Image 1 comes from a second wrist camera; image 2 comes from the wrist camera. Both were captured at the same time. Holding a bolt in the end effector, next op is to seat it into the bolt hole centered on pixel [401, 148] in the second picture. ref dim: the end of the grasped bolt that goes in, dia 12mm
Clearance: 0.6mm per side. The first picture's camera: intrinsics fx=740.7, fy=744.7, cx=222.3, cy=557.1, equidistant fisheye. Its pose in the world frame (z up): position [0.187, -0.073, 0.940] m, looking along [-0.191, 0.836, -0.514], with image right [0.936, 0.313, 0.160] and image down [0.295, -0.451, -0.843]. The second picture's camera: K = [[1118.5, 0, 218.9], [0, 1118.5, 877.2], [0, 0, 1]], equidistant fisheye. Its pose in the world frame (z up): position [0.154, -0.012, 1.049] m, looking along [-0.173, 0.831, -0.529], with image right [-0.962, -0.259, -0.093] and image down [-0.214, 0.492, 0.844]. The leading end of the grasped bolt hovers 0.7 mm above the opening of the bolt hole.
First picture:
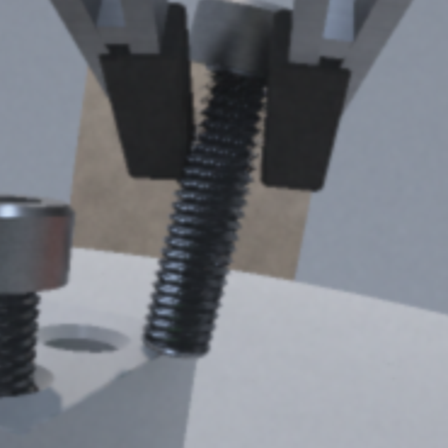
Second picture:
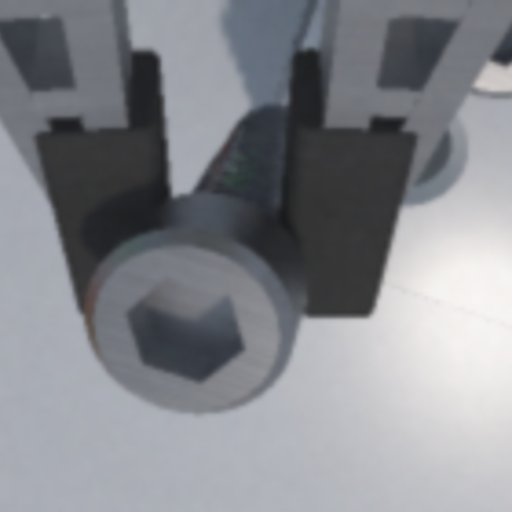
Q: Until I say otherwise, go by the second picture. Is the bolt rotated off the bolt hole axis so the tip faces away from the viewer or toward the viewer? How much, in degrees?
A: 3° away

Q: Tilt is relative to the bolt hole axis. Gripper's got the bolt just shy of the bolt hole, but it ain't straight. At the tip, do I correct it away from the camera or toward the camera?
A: Toward

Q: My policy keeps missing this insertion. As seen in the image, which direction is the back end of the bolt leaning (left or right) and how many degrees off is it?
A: Left, 5 degrees

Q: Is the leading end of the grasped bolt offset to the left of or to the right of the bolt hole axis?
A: left
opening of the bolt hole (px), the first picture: [81, 337]
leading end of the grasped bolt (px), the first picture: [174, 346]
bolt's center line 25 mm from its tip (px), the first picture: [210, 201]
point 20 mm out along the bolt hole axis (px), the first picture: [94, 219]
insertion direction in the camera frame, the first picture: [-0.16, 0.84, 0.51]
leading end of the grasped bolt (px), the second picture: [276, 145]
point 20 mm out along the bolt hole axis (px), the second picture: [407, 207]
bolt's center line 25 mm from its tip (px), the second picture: [244, 208]
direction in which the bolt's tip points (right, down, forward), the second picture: [0.18, -0.80, 0.57]
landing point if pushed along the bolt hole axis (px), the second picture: [276, 144]
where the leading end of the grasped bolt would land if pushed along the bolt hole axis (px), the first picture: [174, 350]
